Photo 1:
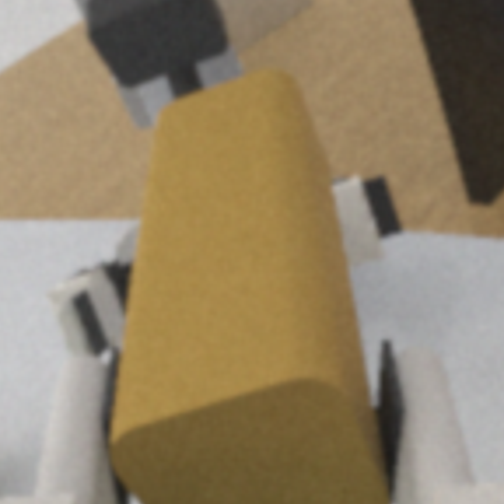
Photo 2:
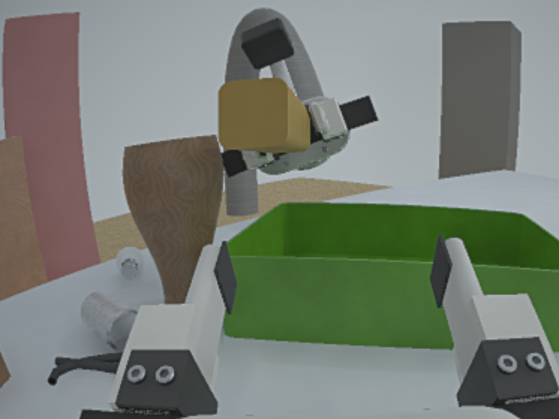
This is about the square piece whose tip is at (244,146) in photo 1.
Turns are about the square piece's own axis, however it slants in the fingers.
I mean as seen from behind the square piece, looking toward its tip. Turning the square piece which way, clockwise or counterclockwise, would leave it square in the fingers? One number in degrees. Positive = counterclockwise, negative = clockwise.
-20
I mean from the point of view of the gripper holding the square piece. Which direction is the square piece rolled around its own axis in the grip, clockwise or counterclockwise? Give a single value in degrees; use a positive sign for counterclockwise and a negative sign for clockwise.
20
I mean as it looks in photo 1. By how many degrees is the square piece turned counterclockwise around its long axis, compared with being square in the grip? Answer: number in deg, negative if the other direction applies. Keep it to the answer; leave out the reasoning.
20
